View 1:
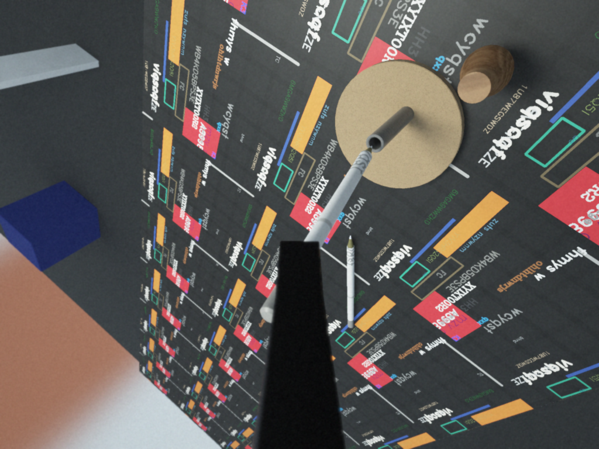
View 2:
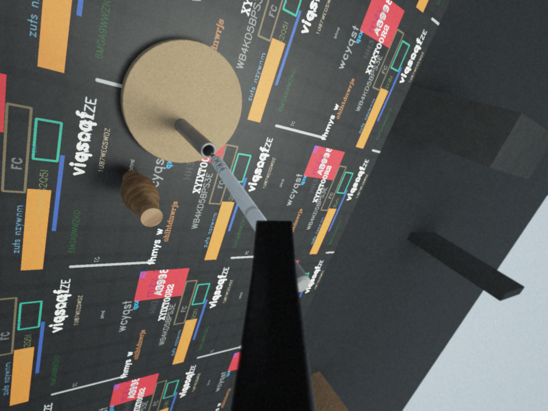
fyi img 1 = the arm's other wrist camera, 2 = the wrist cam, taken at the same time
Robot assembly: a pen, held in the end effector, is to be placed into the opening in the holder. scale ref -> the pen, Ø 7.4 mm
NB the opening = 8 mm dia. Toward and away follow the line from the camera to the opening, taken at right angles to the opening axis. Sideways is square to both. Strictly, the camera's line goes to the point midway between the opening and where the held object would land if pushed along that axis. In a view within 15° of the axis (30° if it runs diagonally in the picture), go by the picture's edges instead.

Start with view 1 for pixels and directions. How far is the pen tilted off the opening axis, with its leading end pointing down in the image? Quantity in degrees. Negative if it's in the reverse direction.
-8

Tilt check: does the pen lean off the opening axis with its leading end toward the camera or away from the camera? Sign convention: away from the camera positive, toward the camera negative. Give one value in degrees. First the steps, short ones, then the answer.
Leading end at [371, 146]
50 mm back along its center line: [346, 188]
If it were straight, that would be at [333, 182]
The difference has a component of 4.6 px toward the camera
At about 1.56 px/mm, that's 4.6 / 1.56 = 2.9 mm
Its back end leans asin(2.9 / 50) = 3° that way, so its leading end points away from the camera
Final answer: 3

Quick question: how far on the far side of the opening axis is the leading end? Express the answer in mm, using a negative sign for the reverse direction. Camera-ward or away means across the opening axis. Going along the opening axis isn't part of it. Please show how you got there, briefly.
View 1: leading end at [371, 146], opening at [374, 143]
View 2: leading end at [211, 153], opening at [208, 150]
Let g be the gap along the axis, d the offset away from view 1's camera, and s the offset downward in view 1
s ≈ 0.0 mm
In view 1 it looks 2.3 mm out along the axis: 0.5 g + 0.87 d = 2.3
In view 2 it looks 2.5 mm out along the axis: 0.5 g - 0.24 d - 0.83 s = 2.5
Solving: g = 4.9 mm, d = -0.2 mm
Final answer: -0.2
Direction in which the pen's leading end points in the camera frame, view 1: [0.40, -0.57, 0.72]
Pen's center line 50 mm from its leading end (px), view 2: [232, 184]
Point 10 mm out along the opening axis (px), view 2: [214, 156]
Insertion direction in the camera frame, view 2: [-0.52, -0.46, 0.72]
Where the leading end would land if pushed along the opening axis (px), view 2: [208, 151]
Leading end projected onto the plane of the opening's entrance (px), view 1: [374, 143]

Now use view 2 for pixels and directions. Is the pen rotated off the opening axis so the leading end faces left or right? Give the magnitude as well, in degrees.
Right, 8°

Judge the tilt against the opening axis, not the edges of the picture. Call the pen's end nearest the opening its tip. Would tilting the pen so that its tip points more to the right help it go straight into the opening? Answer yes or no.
no
